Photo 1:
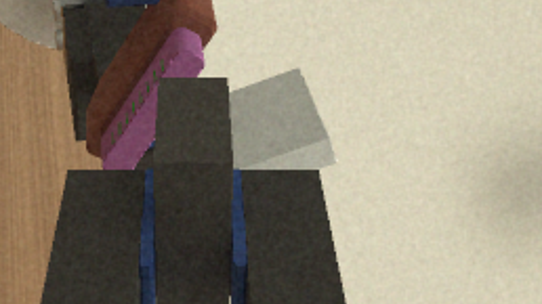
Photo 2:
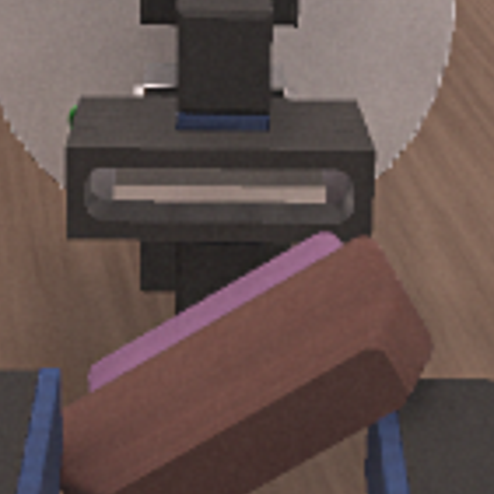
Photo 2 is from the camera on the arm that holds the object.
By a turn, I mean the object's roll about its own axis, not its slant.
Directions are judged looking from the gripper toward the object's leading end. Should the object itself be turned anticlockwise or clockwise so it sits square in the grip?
Clockwise

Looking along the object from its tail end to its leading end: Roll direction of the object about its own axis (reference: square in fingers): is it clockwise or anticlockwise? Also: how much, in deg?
31° anticlockwise

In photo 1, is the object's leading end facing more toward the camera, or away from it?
Toward

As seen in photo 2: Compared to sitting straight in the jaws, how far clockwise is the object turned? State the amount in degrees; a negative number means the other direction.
-31

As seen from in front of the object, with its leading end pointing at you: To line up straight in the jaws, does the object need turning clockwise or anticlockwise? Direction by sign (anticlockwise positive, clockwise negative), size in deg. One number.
31
